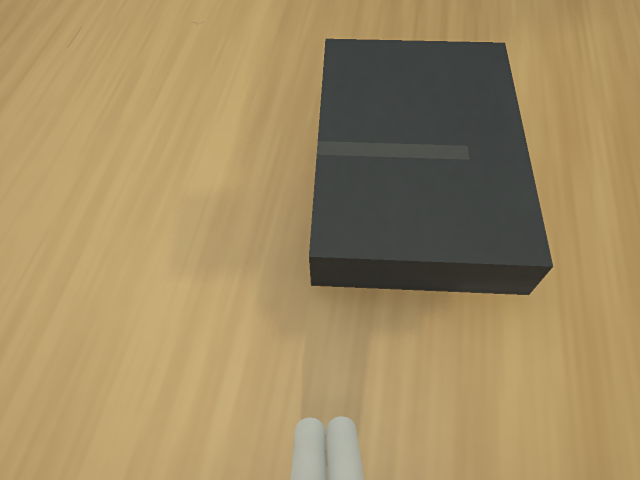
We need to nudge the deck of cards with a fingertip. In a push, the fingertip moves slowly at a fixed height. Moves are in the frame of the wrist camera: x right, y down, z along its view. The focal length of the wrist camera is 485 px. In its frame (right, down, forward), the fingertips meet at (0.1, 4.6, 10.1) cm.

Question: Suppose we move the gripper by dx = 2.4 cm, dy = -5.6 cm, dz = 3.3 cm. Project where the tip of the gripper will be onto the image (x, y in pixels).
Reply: (410, 205)

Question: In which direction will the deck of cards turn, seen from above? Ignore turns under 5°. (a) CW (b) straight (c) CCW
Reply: b
